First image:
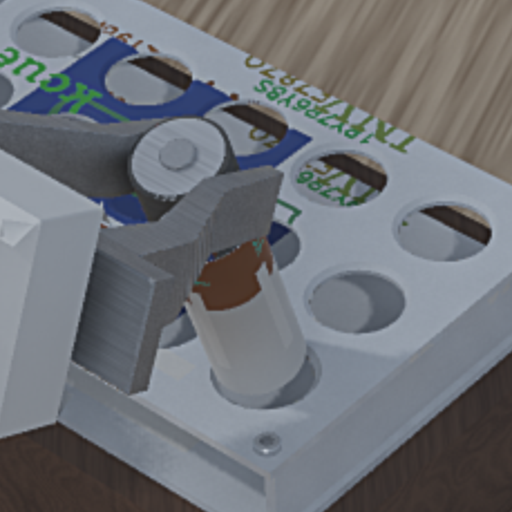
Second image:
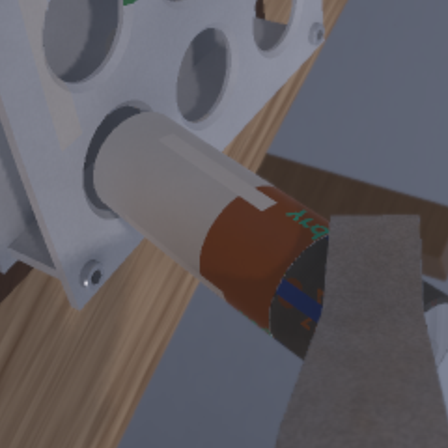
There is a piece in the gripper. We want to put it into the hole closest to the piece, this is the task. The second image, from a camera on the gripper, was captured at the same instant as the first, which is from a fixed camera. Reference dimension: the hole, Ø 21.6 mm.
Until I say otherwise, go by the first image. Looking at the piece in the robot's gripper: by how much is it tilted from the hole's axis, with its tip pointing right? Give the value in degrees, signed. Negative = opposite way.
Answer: 11.2
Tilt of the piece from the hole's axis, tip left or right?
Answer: right
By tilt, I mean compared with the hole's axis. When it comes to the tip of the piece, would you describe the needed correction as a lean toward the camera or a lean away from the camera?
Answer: Toward
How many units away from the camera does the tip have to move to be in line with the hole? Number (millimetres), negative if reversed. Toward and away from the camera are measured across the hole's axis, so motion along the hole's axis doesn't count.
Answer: -0.8
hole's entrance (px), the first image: (265, 371)
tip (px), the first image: (259, 355)
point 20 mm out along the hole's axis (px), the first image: (262, 302)
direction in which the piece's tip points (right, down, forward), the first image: [0.24, 0.48, 0.84]
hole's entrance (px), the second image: (123, 160)
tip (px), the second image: (136, 160)
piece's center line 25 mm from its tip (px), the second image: (219, 221)
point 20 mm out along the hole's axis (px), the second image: (206, 188)
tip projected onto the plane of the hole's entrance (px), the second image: (121, 155)
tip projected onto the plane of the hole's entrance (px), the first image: (260, 369)
